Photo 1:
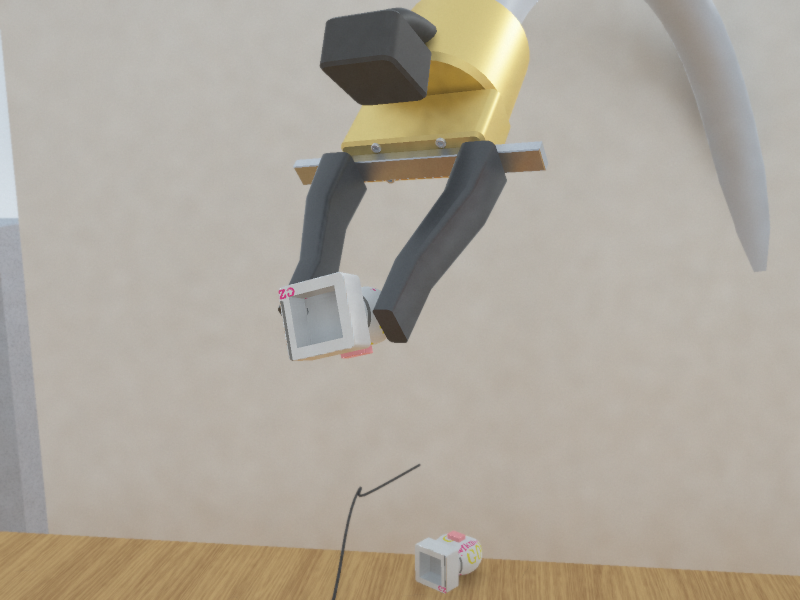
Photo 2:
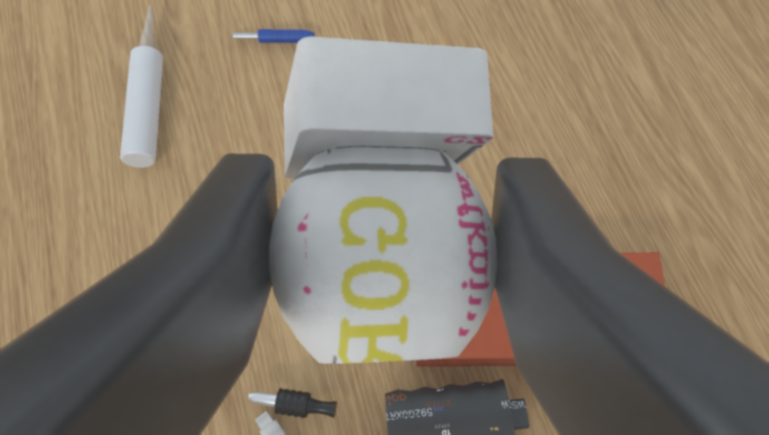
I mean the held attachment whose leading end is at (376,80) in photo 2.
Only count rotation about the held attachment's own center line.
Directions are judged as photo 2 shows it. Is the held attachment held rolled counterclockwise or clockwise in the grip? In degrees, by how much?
Clockwise, 13°
